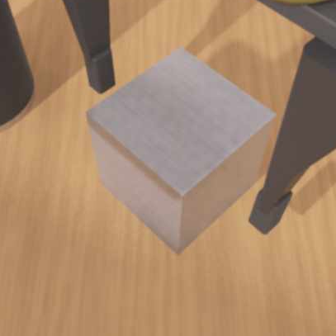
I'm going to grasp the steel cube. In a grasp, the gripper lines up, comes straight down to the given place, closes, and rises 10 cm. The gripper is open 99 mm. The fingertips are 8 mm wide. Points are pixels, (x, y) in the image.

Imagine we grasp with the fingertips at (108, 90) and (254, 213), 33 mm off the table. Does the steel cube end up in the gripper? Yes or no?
Yes
